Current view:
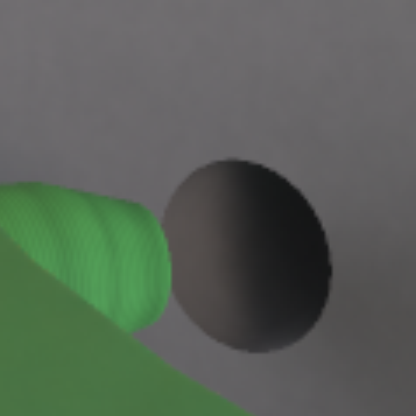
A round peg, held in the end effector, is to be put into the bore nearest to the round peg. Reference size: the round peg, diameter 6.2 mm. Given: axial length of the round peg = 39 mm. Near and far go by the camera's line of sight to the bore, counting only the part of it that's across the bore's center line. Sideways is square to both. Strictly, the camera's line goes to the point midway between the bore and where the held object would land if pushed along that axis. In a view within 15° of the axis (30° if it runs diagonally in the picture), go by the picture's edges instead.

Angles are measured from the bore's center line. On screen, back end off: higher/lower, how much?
Higher, 13°
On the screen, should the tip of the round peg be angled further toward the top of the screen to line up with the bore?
Yes
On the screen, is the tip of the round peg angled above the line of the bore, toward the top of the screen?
No
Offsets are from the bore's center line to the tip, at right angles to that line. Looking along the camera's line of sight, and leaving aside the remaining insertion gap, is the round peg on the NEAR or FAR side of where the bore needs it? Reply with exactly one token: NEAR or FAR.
FAR
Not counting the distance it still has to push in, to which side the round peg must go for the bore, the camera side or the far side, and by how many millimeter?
To the camera side, 1.1 mm.
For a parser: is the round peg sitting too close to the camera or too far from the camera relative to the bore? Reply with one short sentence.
It is too far from the camera.
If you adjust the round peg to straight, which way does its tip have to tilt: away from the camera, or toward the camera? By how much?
Away from the camera, 21 degrees
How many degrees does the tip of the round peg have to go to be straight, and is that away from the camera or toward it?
21°, away from the camera
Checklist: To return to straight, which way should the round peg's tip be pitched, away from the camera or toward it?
The tip should be pitched 21° away from the camera.
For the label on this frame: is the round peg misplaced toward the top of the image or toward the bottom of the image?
Top
